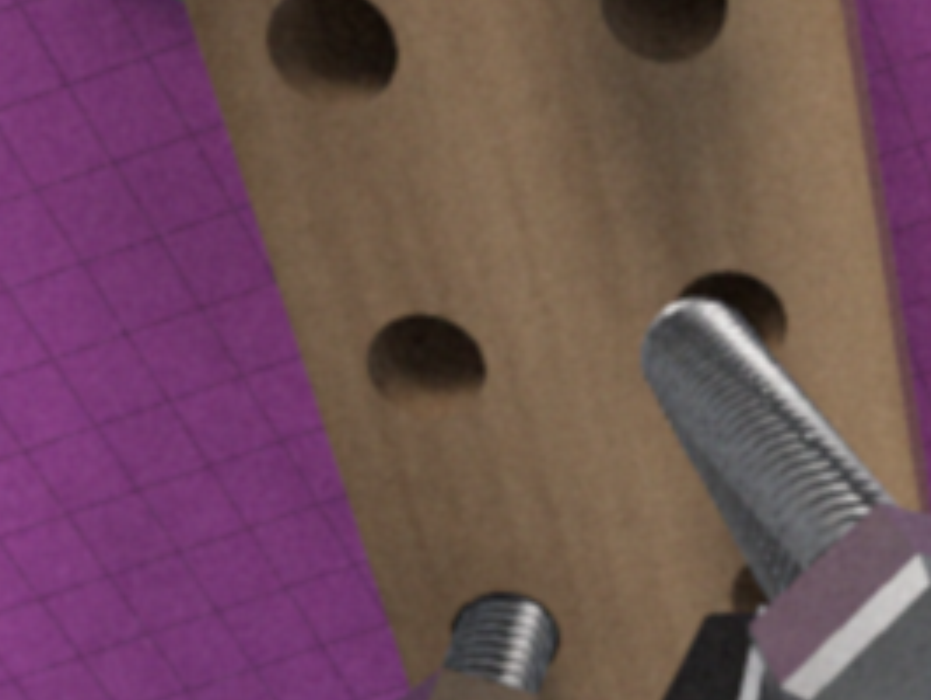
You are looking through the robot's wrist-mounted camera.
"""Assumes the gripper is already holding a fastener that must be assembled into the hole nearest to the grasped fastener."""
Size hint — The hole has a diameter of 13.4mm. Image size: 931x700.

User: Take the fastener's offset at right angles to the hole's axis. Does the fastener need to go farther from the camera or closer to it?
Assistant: Farther from the camera, by 2.7 mm.
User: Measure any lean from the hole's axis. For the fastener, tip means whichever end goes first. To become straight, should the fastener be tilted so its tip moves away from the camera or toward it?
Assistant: It should be tilted so its tip moves toward the camera.
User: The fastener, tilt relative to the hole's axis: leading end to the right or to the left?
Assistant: Left
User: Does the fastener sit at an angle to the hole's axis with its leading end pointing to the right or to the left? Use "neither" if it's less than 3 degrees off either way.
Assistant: Left
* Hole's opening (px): (729, 323)
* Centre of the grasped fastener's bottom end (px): (694, 350)
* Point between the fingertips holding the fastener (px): (928, 637)
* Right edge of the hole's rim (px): (786, 334)
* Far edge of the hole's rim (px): (718, 374)
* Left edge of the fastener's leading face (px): (640, 344)
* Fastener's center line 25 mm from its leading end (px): (751, 432)
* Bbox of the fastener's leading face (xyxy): [639, 298, 747, 401]
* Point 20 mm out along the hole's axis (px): (714, 404)
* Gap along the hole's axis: 13.8 mm
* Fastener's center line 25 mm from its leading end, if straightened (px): (667, 470)
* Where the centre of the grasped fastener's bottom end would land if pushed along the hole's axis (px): (706, 297)
